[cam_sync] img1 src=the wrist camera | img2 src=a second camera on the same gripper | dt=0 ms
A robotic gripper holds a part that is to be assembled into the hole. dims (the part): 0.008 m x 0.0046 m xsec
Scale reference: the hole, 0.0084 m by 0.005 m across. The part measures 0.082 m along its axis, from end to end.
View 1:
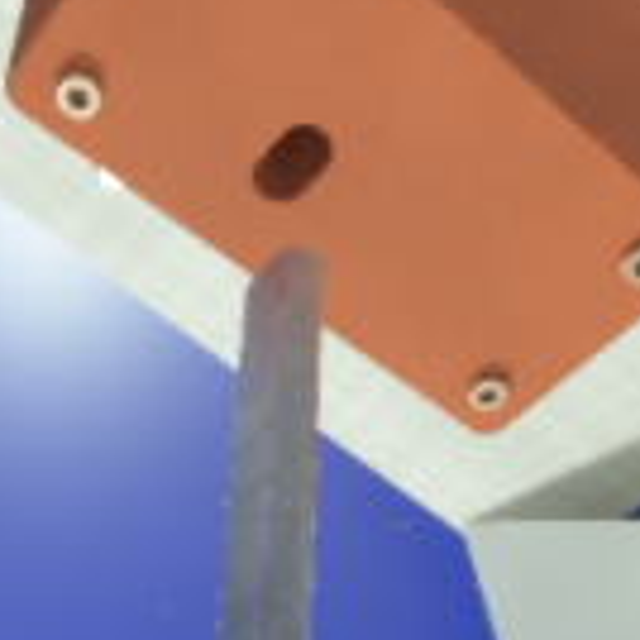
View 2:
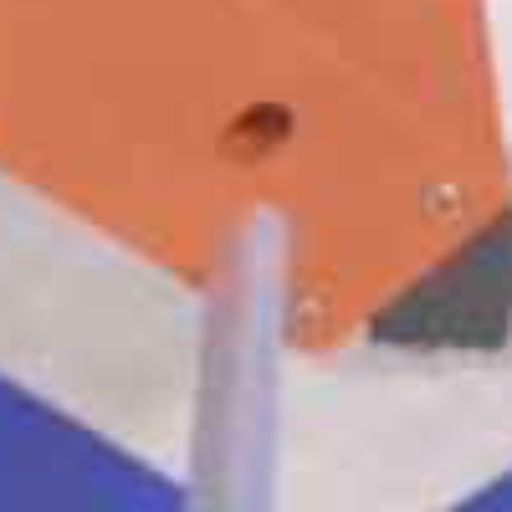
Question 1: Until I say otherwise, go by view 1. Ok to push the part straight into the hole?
Yes. It's lined up and straight, so guide it straight in.
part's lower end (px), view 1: (284, 282)
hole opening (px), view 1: (292, 164)
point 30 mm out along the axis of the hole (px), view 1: (276, 395)
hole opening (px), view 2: (255, 135)
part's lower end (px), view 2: (248, 237)
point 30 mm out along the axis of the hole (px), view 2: (241, 340)
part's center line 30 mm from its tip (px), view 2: (230, 479)
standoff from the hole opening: 16 mm
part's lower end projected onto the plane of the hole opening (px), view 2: (255, 135)
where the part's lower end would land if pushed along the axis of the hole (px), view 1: (292, 164)
